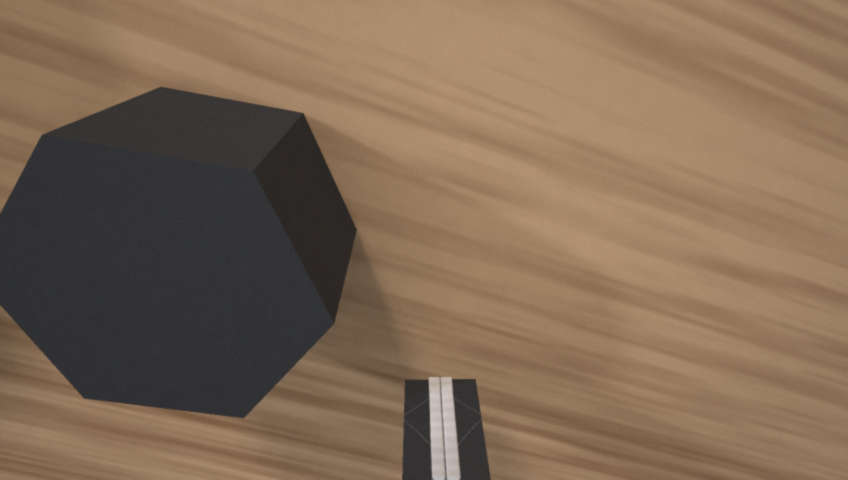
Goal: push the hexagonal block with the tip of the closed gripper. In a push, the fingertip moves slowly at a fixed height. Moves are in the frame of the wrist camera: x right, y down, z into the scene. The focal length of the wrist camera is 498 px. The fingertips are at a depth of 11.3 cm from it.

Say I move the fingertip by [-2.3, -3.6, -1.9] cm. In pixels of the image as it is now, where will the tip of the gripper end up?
[320, 240]

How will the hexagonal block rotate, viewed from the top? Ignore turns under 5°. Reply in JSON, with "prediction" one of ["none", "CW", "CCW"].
{"prediction": "CCW"}

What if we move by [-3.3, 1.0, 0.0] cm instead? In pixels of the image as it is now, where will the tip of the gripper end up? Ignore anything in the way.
[294, 441]

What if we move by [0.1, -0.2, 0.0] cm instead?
[444, 388]
